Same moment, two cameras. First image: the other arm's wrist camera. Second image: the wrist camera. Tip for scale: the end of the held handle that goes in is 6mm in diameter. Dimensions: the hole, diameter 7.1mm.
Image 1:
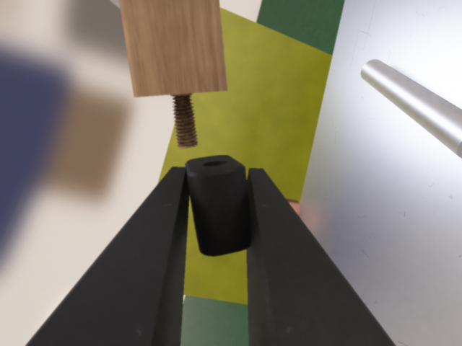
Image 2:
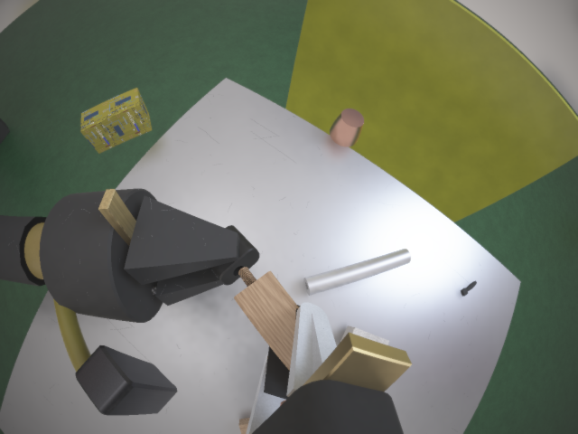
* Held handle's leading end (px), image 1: [187, 145]
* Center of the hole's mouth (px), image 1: [214, 163]
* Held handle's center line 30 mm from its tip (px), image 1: [173, 26]
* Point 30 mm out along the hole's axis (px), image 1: [200, 50]
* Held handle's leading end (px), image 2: [242, 270]
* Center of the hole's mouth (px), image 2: [238, 270]
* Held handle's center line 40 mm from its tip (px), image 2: [289, 332]
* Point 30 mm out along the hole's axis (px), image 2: [273, 309]
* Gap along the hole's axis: 5.8 mm
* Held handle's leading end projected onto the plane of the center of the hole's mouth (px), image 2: [236, 263]
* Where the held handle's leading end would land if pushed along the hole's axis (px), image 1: [190, 165]
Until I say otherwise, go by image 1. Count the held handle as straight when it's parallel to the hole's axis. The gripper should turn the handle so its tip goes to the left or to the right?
So the tip goes to the right.
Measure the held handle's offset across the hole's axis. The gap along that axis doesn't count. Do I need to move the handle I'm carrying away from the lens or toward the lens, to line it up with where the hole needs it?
I need to move it toward the lens.
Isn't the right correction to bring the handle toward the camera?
Yes
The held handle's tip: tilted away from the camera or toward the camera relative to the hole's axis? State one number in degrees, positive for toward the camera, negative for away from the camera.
-6
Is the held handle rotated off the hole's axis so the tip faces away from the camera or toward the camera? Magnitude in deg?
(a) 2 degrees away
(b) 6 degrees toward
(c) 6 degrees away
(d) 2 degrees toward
c
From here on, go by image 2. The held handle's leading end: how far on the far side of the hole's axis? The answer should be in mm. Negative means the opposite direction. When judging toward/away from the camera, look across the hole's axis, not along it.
-6.8
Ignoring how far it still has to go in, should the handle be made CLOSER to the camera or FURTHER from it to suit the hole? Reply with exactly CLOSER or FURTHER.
FURTHER
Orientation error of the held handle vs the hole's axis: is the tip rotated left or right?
Right
